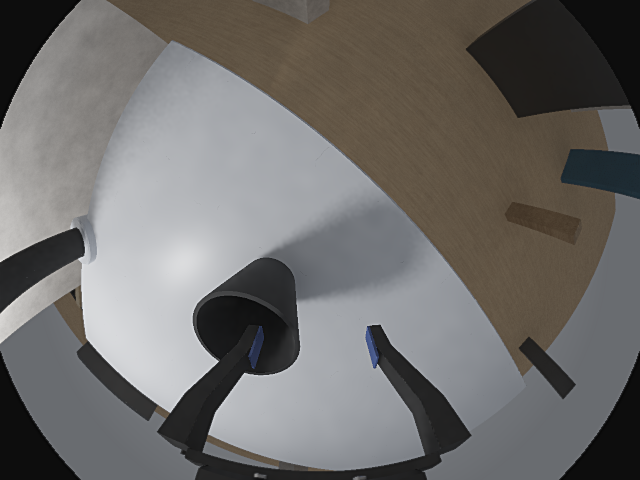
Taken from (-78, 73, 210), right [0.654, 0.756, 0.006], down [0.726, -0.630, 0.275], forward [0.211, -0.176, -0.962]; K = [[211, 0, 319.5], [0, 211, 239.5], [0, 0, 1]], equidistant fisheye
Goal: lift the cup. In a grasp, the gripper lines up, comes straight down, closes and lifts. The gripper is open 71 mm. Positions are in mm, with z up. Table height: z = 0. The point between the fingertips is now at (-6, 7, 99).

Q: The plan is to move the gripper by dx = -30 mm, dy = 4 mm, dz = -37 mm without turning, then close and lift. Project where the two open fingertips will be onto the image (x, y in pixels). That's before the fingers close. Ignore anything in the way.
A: (250, 276) and (338, 276)

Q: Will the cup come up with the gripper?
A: No.
